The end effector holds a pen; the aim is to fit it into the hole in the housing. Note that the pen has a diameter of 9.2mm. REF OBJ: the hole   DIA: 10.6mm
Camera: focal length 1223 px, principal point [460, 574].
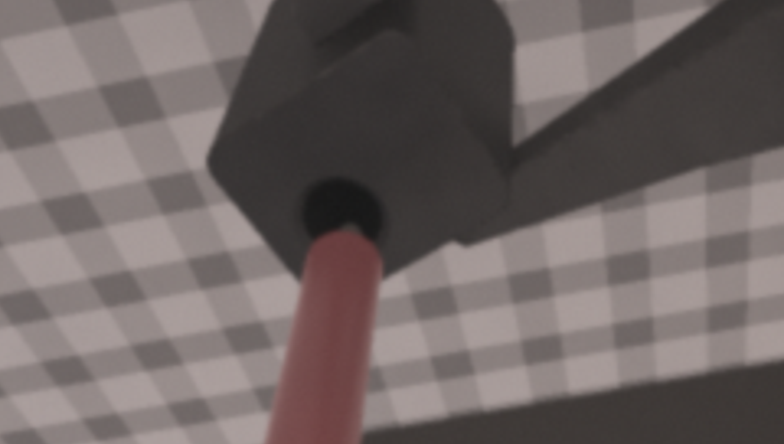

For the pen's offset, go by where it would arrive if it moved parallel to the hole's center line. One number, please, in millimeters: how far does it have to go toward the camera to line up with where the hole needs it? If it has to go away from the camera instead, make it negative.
-1.1 mm
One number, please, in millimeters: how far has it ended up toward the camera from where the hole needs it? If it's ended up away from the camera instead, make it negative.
+1.1 mm
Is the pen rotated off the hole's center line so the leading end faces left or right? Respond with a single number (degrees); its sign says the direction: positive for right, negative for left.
-1
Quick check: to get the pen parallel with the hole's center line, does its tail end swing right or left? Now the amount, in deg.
left, 1 degree
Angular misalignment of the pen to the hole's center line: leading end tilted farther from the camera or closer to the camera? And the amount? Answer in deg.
farther, 4 degrees
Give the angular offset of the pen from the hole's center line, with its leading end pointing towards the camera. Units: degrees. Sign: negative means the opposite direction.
-4
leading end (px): [352, 224]
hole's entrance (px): [341, 222]
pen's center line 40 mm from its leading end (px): [321, 393]
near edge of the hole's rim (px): [349, 185]
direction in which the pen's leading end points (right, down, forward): [0.01, -0.66, 0.75]
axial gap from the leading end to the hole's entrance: 1.8 mm
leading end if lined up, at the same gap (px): [339, 229]
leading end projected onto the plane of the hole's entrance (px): [353, 217]
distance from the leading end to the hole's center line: 1.8 mm
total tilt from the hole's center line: 4 degrees
